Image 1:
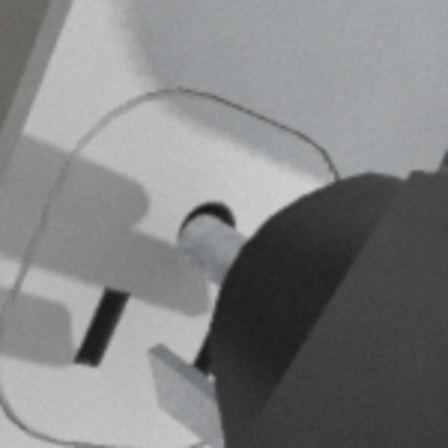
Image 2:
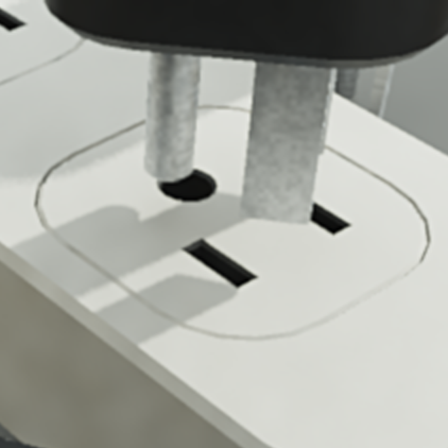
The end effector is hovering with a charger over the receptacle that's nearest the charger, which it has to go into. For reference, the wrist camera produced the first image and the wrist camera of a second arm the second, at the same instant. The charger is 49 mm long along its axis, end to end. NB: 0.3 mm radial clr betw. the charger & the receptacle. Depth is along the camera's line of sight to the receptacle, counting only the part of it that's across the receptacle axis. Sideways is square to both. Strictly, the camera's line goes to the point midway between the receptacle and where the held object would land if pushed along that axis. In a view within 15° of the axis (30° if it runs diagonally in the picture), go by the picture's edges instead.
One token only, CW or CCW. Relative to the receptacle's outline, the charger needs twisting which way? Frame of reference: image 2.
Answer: CW
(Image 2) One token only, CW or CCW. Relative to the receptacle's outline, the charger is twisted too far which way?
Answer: CCW
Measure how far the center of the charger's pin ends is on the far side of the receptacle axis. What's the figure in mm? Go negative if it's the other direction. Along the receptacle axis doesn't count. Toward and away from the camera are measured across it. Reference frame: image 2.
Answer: 1
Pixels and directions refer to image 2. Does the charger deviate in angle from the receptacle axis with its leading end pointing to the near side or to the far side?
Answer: Near side
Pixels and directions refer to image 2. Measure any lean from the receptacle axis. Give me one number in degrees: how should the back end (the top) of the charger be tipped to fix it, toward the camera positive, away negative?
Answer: +3°
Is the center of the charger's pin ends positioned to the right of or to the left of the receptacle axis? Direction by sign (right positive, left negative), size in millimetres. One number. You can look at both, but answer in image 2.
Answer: 0
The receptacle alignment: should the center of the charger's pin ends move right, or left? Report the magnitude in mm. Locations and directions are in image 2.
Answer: 0 mm
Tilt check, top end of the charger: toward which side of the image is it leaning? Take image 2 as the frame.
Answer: Left
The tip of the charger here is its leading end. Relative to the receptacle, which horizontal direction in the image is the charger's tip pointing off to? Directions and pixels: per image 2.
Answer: Right
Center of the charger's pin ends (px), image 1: [207, 297]
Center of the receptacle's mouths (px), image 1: [180, 291]
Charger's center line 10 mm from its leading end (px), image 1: [275, 343]
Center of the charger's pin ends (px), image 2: [228, 178]
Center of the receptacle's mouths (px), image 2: [229, 212]
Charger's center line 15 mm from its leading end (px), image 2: [243, 27]
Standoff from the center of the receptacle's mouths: 3 mm
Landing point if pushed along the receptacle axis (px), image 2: [224, 205]
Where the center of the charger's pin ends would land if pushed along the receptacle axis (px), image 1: [188, 282]
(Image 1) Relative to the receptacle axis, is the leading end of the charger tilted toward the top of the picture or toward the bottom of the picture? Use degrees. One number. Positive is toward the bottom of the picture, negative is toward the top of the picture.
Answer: 4
